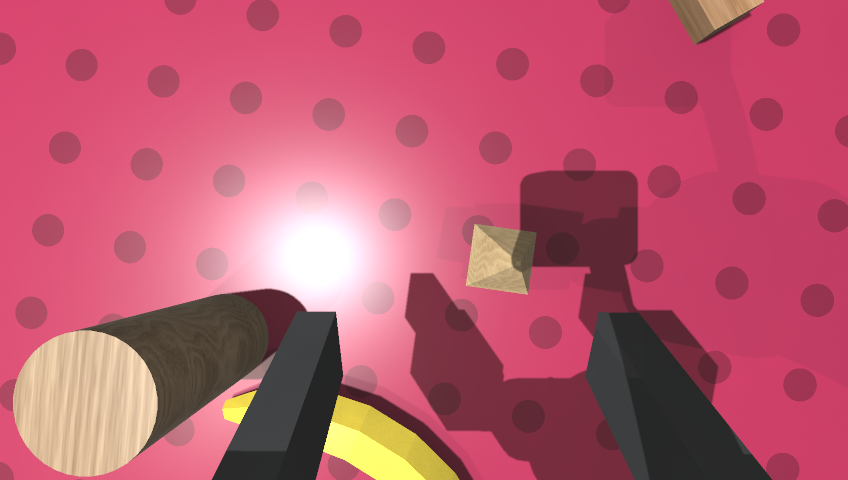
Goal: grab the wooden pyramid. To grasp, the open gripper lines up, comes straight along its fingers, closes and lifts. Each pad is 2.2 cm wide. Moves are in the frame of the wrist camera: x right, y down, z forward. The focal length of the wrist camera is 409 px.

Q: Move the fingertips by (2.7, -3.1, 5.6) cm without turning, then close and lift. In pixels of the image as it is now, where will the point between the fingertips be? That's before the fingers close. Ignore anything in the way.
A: (515, 234)

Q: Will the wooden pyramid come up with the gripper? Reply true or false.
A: true
